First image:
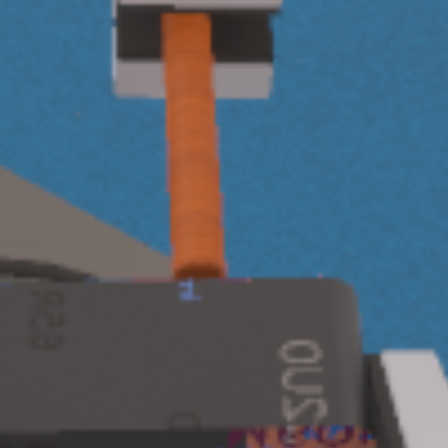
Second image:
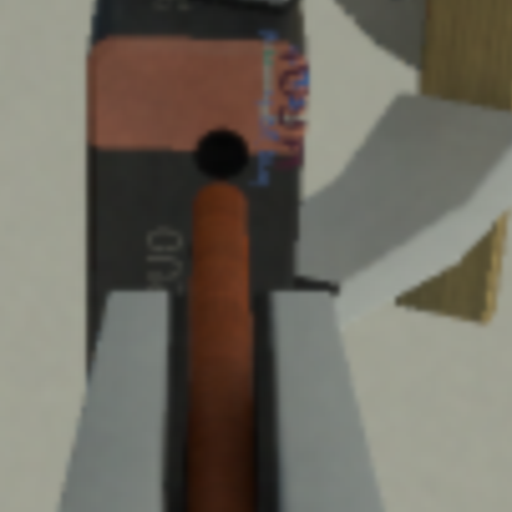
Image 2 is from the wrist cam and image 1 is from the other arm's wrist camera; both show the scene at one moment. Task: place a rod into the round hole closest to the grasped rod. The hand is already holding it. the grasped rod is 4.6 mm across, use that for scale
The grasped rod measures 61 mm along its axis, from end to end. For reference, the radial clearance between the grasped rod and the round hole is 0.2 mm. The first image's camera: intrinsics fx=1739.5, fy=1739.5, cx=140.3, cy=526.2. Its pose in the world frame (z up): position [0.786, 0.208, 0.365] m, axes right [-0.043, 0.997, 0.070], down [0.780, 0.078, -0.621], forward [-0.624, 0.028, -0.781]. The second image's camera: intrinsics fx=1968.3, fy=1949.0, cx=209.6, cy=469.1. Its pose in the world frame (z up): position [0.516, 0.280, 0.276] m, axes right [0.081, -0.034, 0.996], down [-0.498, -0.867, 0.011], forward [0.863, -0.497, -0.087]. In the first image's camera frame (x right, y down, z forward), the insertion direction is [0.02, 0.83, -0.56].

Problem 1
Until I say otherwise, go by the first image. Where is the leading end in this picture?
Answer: [199, 281]

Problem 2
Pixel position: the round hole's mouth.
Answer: [229, 329]

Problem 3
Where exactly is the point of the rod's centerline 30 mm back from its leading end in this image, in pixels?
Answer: [186, 47]

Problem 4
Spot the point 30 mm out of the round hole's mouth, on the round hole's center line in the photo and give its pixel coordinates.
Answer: [213, 85]

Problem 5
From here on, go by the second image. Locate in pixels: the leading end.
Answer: [219, 205]

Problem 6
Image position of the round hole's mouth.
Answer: [221, 154]

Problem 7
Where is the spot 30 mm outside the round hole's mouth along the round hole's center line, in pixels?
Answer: [223, 320]

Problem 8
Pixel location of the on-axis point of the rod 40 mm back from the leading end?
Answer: [221, 458]

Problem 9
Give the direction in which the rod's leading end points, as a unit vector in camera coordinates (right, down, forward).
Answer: [0.00, -0.56, 0.83]

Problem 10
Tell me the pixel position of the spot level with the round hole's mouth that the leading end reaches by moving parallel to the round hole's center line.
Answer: [219, 178]

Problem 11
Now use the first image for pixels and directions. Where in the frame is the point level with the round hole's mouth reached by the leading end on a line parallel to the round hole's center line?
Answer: [202, 330]

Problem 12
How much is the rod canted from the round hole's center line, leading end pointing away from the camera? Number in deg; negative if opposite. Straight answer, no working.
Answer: 0

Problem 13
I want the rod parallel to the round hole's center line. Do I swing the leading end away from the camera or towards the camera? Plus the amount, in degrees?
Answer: 0 degrees

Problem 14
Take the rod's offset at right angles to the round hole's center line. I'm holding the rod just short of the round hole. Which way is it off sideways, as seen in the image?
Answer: Left.

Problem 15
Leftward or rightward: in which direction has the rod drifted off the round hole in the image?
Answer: Leftward

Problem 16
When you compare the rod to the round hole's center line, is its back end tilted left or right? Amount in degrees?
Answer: 0 degrees

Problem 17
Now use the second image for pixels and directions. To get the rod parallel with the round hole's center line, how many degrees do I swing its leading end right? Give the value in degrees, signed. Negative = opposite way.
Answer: 0

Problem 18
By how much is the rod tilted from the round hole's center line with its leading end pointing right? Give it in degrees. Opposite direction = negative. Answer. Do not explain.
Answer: 0
